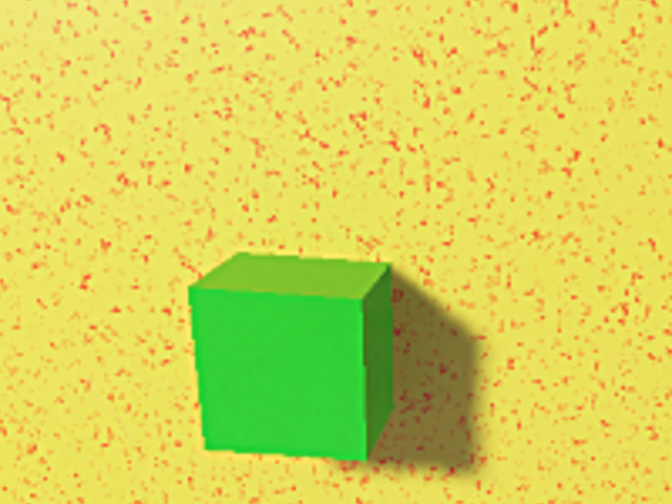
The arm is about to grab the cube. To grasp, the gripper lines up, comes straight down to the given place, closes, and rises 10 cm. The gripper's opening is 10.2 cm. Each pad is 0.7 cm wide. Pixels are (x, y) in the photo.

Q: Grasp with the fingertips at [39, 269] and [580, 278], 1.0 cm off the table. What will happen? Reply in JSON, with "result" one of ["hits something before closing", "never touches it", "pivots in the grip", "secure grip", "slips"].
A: {"result": "secure grip"}
